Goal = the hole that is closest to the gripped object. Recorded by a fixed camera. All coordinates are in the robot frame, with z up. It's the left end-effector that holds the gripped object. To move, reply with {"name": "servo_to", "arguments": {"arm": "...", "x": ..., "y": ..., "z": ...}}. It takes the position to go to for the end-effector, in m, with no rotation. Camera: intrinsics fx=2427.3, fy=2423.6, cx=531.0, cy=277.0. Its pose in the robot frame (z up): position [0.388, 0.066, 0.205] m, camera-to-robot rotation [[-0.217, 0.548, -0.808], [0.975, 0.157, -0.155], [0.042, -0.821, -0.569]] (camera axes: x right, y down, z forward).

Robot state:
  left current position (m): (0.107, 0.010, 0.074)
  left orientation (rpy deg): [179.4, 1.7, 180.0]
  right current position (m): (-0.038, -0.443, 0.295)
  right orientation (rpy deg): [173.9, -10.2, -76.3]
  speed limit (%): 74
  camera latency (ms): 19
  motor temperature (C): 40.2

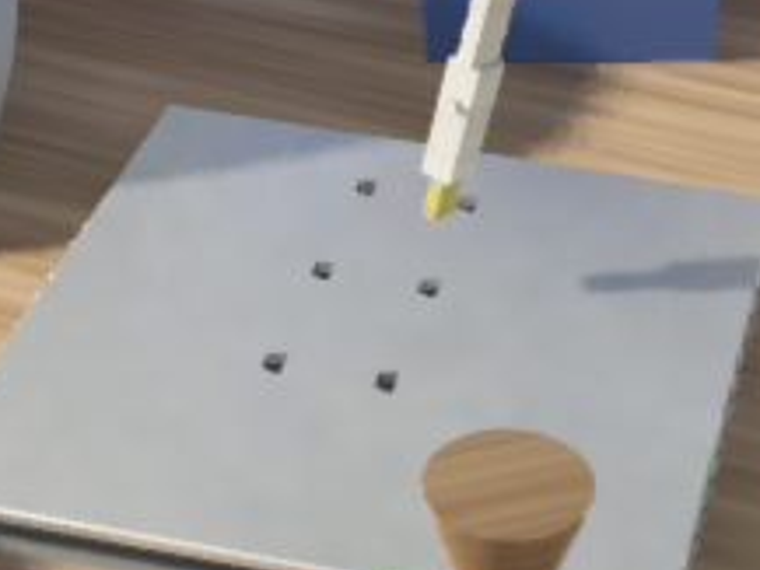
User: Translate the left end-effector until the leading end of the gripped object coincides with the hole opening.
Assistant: {"name": "servo_to", "arguments": {"arm": "left", "x": 0.107, "y": 0.009, "z": 0.061}}

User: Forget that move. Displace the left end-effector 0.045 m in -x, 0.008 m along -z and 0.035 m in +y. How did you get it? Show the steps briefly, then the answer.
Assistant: Now at (0.107, 0.010, 0.074)
Move by (-0.045, 0.035, -0.008)
x: 0.107 - 0.045 = 0.062
y: 0.010 + 0.035 = 0.045
z: 0.074 - 0.008 = 0.066
=> {"name": "servo_to", "arguments": {"arm": "left", "x": 0.062, "y": 0.045, "z": 0.066}}
